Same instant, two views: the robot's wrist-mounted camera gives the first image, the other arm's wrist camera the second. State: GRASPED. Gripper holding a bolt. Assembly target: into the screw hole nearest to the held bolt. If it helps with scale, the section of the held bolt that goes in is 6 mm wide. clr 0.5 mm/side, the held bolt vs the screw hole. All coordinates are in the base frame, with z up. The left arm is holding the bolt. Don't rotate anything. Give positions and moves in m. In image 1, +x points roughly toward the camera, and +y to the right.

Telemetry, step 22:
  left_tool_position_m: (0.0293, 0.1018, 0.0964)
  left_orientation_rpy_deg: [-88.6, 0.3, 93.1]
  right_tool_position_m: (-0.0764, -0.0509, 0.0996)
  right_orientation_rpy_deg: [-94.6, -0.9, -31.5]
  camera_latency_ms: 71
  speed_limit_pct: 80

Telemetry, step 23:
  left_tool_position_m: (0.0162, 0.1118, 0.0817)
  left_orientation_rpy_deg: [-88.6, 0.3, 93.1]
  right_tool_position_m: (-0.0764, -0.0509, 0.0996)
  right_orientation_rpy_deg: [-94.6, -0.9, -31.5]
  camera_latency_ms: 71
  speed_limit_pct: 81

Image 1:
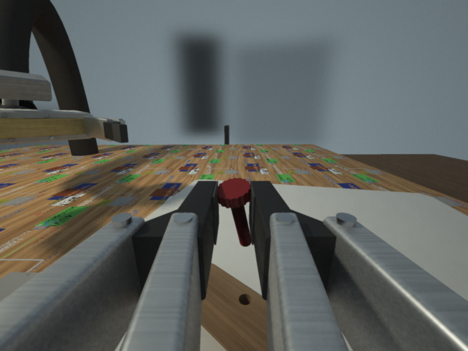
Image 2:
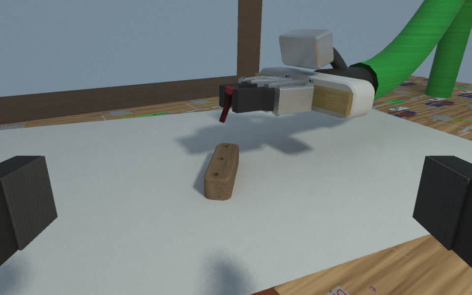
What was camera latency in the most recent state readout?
71 ms
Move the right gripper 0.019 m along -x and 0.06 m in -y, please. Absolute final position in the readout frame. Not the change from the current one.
(-0.0954, -0.1109, 0.0996)
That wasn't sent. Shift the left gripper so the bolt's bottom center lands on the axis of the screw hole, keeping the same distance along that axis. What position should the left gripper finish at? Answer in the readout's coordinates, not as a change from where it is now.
(0.0141, 0.1118, 0.0817)
